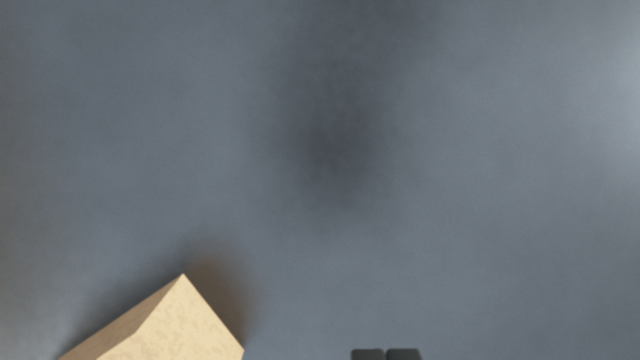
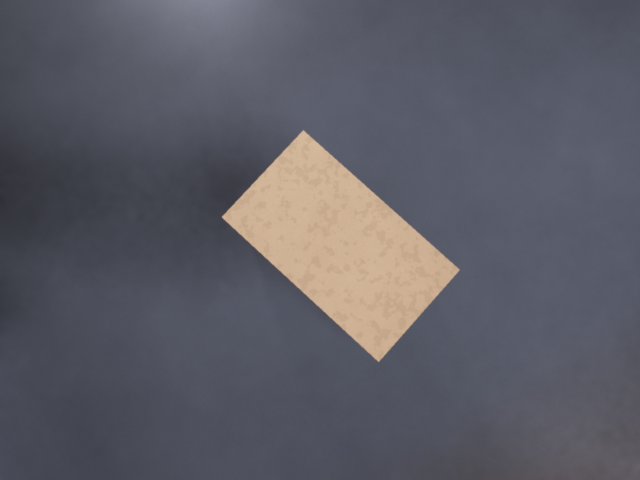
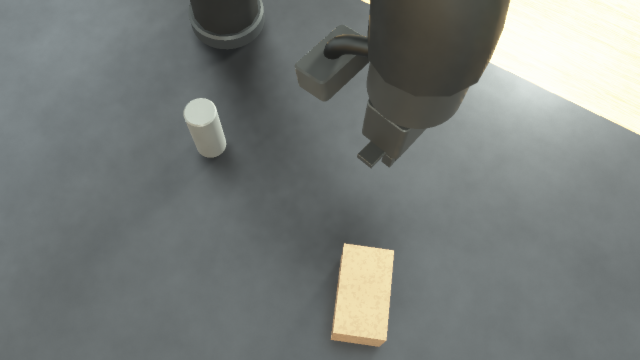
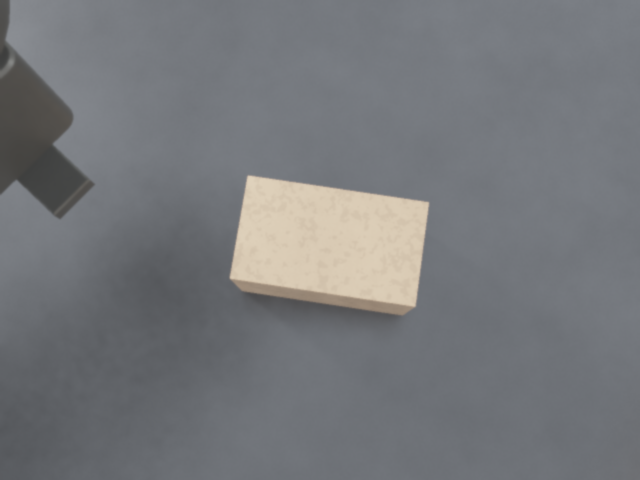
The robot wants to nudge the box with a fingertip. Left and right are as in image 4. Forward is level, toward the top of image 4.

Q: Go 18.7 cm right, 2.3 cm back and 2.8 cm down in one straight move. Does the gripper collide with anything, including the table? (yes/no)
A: no
